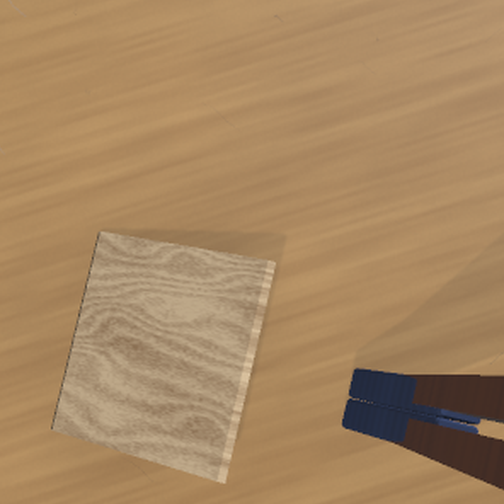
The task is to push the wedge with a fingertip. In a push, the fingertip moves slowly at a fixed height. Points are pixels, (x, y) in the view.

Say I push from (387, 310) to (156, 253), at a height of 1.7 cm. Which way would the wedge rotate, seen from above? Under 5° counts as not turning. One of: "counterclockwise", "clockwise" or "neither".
counterclockwise

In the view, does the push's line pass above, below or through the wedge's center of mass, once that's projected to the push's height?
Above it

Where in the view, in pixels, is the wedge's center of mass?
(173, 354)
